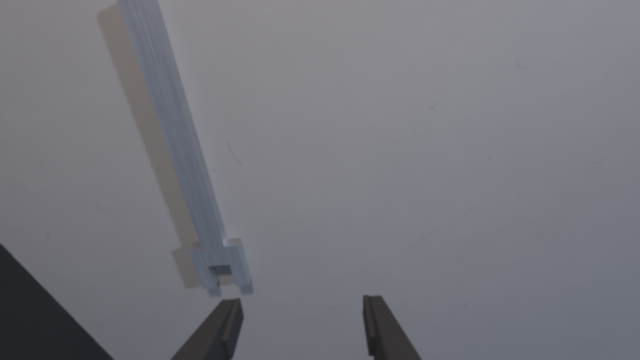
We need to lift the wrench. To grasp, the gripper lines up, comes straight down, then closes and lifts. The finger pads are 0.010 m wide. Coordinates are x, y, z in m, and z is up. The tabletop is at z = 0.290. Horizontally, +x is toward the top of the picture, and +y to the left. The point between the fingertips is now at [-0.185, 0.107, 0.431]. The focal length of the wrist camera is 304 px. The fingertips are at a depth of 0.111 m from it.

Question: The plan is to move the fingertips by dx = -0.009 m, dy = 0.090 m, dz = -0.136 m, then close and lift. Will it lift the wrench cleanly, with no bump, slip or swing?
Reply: Yes

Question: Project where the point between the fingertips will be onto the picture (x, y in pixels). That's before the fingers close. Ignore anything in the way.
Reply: [197, 175]

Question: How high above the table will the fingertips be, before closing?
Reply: 0.005 m

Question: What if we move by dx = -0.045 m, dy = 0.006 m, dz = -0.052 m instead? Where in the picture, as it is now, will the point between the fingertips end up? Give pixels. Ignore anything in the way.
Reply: [298, 290]

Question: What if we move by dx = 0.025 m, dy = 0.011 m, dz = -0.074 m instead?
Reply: [289, 164]

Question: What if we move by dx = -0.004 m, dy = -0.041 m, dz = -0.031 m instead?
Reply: [395, 258]

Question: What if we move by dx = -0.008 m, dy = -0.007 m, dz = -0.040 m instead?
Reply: [321, 253]

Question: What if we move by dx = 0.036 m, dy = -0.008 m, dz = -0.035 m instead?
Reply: [322, 176]

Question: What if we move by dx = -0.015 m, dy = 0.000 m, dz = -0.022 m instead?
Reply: [305, 290]

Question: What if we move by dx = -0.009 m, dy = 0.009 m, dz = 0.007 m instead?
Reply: [278, 339]
